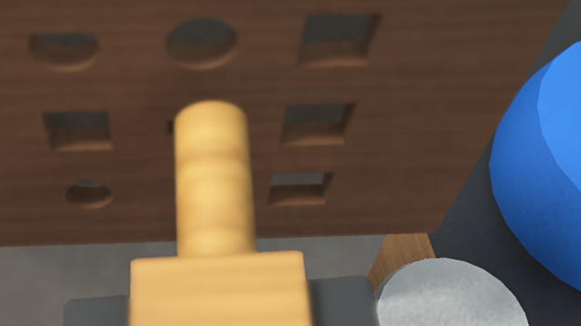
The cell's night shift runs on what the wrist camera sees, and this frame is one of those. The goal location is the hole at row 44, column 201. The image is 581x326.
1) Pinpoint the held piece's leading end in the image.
[210, 123]
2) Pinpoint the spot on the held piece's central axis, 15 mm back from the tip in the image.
[216, 230]
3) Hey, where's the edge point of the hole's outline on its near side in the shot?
[199, 17]
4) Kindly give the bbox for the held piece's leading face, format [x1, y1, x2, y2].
[175, 101, 245, 143]
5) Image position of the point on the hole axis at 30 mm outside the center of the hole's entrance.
[218, 266]
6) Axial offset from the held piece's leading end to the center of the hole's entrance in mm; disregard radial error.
7.2 mm
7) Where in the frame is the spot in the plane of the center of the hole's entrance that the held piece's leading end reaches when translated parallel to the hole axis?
[207, 78]
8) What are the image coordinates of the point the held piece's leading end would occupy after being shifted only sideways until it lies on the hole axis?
[205, 90]
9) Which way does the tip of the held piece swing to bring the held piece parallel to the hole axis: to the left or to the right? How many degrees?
1 degree left
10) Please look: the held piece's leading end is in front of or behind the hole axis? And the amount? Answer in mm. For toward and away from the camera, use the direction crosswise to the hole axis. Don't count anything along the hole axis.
6.5 mm behind
